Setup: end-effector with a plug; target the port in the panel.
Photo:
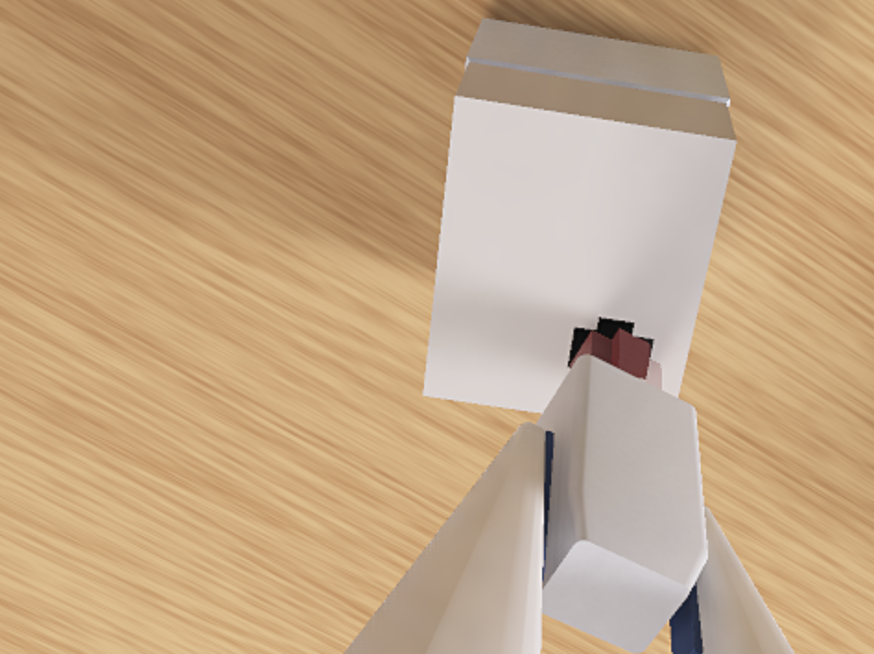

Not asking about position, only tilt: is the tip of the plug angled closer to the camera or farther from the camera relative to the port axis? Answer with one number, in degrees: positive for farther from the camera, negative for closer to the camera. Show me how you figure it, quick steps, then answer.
If it were straight, the plug would be seen about 29° from end-on
It's seen about 30° from end-on
Its back end leans 30 - 29 = 1° farther from the camera, so its tip points closer to the camera
Final answer: -1
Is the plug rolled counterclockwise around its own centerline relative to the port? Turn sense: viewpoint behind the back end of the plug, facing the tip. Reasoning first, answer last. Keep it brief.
Across its tip, its midline runs from [581, 346] to [649, 380]
Matched to the port, that would run from [577, 357] to [654, 369]
So it's rolled about 20° clockwise
Final answer: No
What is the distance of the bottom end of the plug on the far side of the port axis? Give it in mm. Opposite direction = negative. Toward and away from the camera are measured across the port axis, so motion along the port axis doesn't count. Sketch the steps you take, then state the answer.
Tip at [615, 363], port at [610, 353]
Gap along the axis ≈ 2.0 mm
Pushed straight in, it lands at [615, 356]
Its miss has a component of 3.4 px farther from the camera
Scale that way ≈ 5.91 px/mm
Offset = 3.4 / 5.91 = 0.6 mm
Final answer: 0.6
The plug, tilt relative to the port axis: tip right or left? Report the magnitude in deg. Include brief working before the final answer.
Tip at [615, 363]
50 mm back along its center line: [610, 586]
If it were straight, that would be at [615, 577]
The difference has a component of 4.0 px left
At about 8.94 px/mm, that's 4.0 / 8.94 = 0.4 mm
Its back end leans asin(0.4 / 50) = 0° that way
Final answer: 0 degrees
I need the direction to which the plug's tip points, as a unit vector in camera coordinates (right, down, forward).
[0.05, -0.52, 0.86]
